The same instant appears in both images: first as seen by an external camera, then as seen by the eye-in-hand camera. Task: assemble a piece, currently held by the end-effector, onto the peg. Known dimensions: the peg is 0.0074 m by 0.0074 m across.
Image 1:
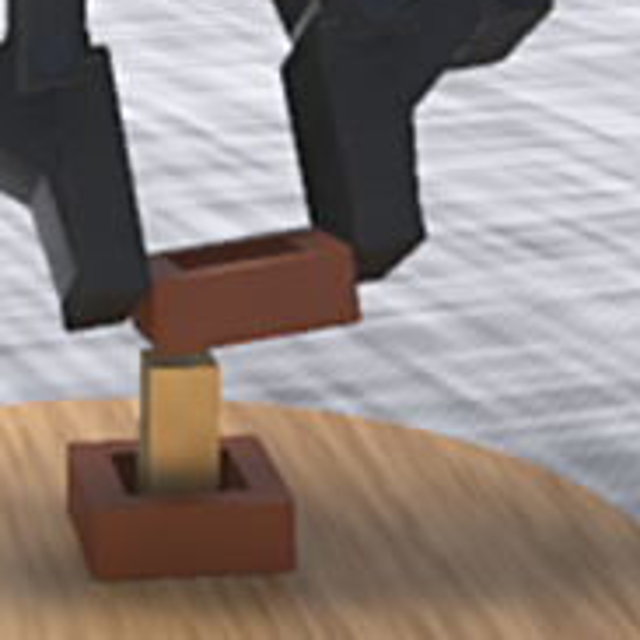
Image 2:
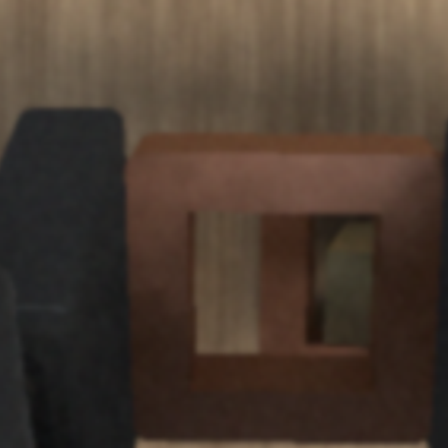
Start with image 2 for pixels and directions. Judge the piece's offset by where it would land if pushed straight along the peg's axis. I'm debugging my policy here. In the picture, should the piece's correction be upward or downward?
Downward
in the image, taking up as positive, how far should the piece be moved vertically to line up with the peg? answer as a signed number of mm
-3 mm
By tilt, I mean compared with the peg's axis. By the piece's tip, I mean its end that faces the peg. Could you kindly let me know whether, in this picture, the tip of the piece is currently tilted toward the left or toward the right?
The tip is tilted toward the left.
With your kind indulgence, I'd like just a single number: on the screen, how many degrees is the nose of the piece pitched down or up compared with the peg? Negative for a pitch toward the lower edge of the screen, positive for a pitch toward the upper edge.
+8.4°
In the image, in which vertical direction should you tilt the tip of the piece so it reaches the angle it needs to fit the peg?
Down
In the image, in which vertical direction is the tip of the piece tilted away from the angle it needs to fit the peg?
Up
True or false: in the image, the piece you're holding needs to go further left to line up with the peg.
False
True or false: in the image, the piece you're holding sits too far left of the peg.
True
